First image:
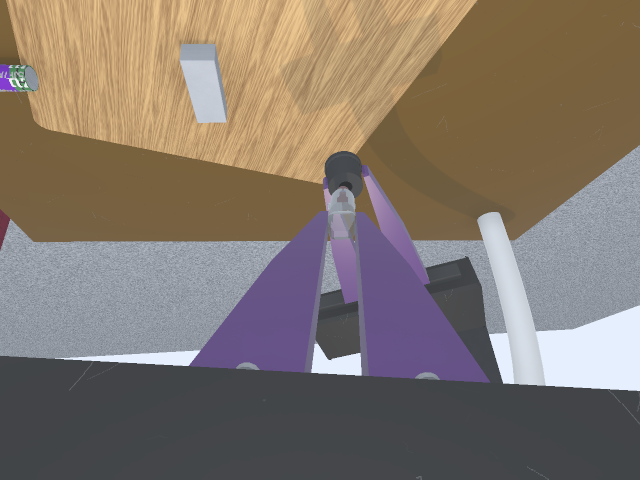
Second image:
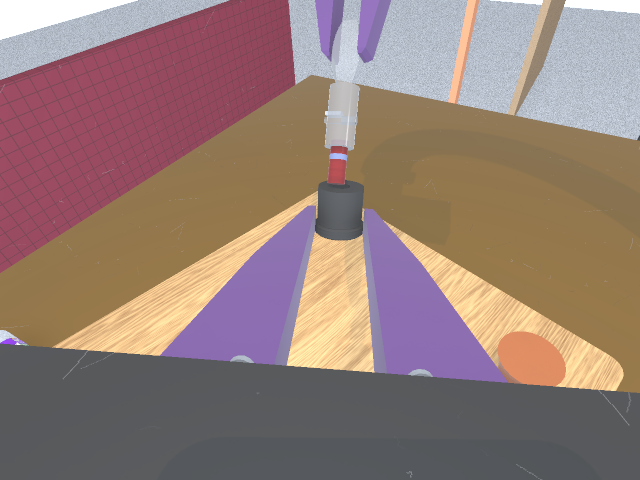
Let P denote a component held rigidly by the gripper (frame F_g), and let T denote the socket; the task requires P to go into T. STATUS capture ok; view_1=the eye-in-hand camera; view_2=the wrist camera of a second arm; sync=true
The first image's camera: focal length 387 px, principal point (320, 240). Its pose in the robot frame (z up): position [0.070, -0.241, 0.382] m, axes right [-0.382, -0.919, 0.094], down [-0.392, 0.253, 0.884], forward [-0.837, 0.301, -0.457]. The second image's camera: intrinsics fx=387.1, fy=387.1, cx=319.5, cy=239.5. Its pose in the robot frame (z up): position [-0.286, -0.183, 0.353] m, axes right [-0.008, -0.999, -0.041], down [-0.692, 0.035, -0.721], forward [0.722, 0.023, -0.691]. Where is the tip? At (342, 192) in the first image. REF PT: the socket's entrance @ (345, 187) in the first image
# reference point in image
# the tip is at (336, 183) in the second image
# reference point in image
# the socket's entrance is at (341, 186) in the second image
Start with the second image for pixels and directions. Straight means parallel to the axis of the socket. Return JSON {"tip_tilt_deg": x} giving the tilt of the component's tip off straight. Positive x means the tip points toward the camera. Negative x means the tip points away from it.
{"tip_tilt_deg": 22}

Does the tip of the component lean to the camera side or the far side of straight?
It leans to the camera side, by 22°.

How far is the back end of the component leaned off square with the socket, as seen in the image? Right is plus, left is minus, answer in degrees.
2°

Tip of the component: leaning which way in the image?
Left

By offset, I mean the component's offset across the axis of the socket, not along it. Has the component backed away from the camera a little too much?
No

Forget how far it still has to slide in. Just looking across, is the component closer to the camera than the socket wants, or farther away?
closer
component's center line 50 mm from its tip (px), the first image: (342, 217)
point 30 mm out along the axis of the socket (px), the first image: (349, 217)
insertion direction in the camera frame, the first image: [-0.03, -0.69, 0.72]
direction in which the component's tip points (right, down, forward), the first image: [0.06, -0.37, 0.92]
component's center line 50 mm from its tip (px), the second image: (345, 78)
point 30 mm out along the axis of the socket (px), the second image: (344, 122)
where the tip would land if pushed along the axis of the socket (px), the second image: (335, 187)
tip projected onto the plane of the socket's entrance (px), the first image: (342, 190)
